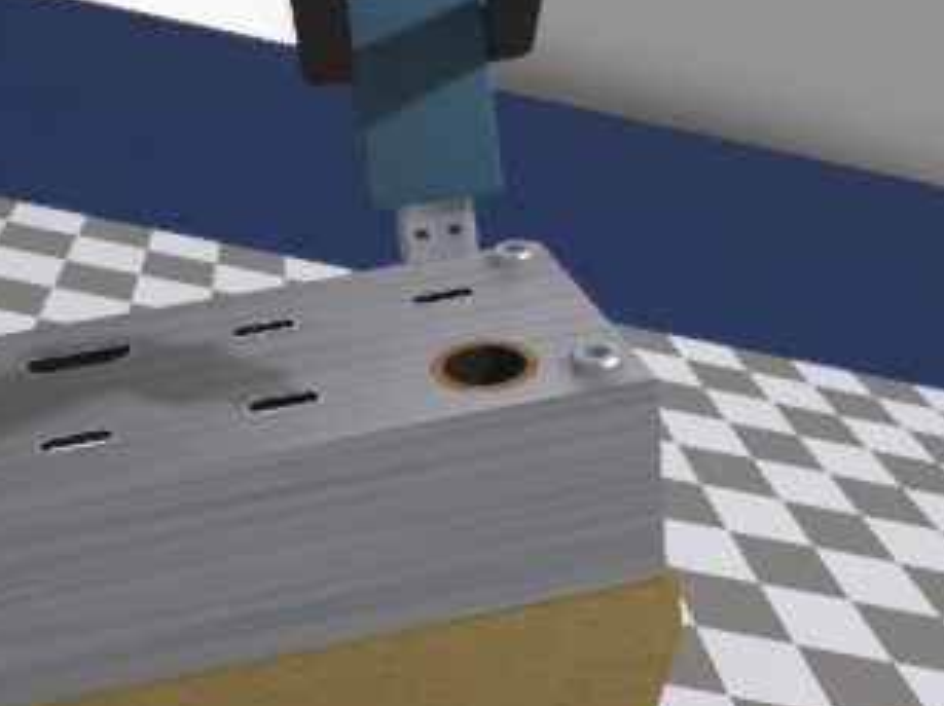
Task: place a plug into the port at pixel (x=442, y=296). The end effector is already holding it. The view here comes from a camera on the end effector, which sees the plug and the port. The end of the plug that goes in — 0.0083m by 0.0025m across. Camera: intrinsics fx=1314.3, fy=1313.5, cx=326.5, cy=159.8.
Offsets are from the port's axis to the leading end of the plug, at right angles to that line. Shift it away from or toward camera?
Away
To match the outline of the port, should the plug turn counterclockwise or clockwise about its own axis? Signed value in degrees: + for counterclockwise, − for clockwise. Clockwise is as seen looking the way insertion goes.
6
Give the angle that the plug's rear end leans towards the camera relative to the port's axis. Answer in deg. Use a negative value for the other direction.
-8
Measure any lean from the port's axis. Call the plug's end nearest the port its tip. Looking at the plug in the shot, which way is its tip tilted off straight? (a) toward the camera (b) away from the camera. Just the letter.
a
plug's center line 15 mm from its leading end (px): (424, 124)
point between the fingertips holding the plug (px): (415, 59)
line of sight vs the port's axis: 65°
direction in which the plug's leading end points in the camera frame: [0.13, 0.97, 0.18]
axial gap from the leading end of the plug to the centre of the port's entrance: 21.5 mm
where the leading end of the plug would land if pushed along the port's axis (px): (457, 431)
